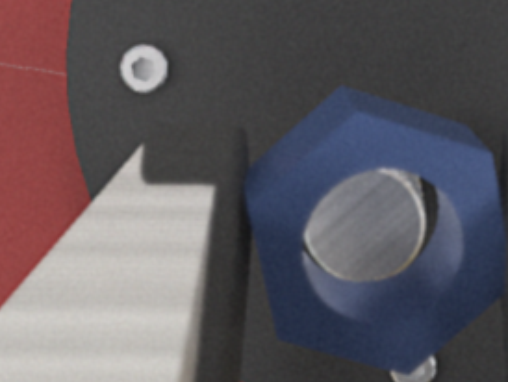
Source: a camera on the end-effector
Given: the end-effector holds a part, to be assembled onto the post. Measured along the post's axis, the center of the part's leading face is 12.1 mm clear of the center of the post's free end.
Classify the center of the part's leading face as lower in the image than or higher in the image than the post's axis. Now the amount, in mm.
3.6 mm higher

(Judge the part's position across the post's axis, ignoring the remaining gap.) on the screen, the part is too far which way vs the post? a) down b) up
b

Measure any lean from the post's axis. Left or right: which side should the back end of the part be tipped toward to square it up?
Left

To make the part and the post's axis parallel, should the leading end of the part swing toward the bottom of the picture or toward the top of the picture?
down

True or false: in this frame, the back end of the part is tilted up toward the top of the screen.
False

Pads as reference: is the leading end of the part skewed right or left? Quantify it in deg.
8° left
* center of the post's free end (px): x=364, y=225
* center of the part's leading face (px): x=365, y=210
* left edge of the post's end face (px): x=303, y=225
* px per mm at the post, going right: 12.6
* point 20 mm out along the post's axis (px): x=361, y=288
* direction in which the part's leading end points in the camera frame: [-0.13, -0.28, 0.95]
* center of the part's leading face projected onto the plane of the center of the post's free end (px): x=366, y=180
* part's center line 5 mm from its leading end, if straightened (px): x=365, y=225
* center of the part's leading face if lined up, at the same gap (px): x=362, y=260
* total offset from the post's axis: 3.6 mm
